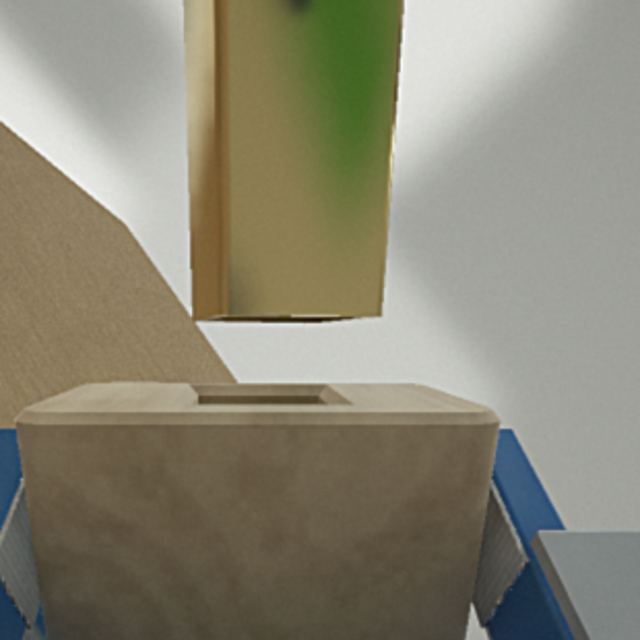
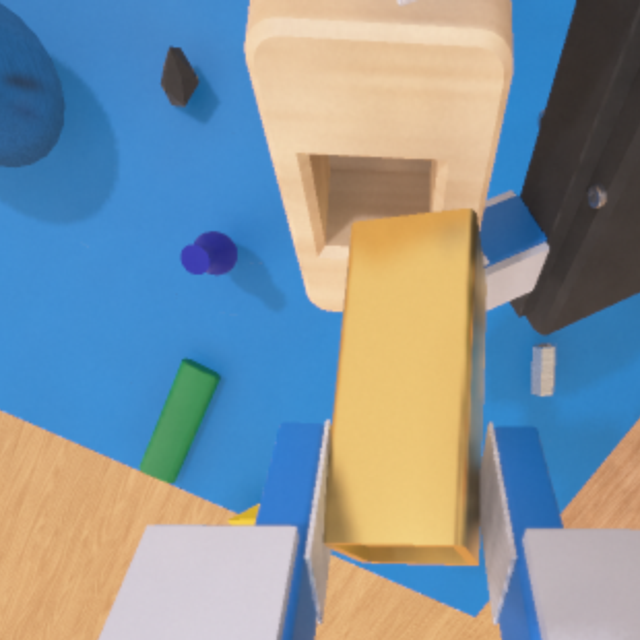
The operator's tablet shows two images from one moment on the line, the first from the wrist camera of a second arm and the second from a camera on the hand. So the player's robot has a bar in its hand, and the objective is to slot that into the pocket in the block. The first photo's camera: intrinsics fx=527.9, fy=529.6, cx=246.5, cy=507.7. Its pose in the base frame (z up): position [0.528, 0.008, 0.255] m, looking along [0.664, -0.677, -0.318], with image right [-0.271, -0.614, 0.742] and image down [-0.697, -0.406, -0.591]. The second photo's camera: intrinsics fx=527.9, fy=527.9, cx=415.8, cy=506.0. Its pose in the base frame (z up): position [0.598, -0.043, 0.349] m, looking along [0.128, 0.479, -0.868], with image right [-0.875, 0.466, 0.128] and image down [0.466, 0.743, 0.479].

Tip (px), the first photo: (279, 319)
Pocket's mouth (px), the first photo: (260, 393)
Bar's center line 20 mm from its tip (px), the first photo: (282, 140)
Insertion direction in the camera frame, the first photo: [0.00, 0.94, 0.33]
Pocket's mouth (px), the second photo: (375, 214)
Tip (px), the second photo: (423, 259)
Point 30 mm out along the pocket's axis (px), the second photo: (369, 368)
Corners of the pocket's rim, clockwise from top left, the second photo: (308, 162), (437, 168), (429, 257), (324, 252)
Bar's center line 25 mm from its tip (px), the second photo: (415, 394)
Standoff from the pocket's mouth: 1.04 cm
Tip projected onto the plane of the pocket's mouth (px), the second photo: (424, 208)
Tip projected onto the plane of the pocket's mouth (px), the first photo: (277, 401)
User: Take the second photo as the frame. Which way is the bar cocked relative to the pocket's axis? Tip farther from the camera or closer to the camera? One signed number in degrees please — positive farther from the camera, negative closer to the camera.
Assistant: 0
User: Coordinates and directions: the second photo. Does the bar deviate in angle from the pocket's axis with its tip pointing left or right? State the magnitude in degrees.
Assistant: 2° right
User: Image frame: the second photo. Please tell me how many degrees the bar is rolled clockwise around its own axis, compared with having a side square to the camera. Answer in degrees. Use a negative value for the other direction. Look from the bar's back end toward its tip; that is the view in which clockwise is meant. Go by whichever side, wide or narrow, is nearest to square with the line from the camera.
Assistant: -14
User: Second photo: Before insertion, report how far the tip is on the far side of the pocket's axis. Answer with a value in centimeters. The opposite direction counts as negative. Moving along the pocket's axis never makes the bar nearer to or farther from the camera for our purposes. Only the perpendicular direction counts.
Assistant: -0.22
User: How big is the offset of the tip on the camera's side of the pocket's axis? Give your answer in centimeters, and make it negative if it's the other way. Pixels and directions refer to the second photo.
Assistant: 0.22
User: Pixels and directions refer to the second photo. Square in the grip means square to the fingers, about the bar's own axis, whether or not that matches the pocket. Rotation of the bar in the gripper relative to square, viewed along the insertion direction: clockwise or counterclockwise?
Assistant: Counterclockwise
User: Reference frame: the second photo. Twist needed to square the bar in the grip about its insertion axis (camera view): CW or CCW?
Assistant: CW
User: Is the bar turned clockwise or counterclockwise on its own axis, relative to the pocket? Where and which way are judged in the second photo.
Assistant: Counterclockwise
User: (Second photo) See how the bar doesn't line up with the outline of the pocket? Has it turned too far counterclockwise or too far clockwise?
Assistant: counterclockwise
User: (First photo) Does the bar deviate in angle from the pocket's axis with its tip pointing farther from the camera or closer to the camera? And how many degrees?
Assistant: 2° closer
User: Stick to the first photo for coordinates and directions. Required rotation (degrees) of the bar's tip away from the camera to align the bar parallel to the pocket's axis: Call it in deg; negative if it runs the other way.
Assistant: 2
